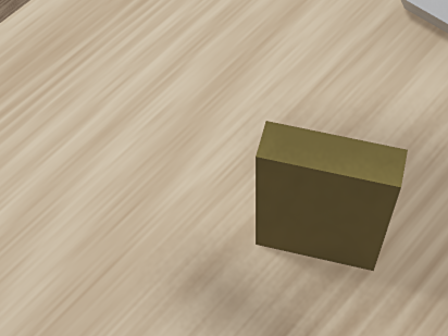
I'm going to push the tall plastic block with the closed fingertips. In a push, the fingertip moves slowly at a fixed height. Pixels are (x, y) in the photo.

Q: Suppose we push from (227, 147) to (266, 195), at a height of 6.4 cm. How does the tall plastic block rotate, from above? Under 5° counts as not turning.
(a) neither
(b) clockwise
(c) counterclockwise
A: c
